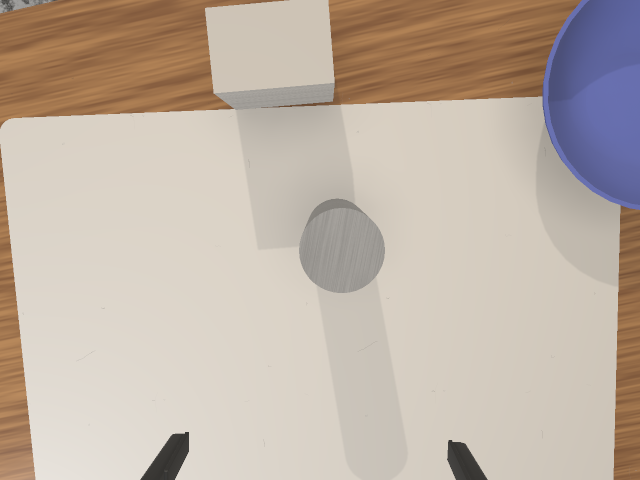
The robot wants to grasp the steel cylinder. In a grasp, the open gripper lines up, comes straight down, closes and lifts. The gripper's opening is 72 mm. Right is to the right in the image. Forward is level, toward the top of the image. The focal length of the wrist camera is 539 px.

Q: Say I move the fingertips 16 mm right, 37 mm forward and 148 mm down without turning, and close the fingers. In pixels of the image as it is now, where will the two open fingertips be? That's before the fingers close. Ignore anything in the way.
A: (284, 245) and (417, 249)

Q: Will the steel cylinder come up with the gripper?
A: Yes

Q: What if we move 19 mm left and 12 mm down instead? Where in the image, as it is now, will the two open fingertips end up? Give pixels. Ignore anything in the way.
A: (136, 422) and (376, 429)
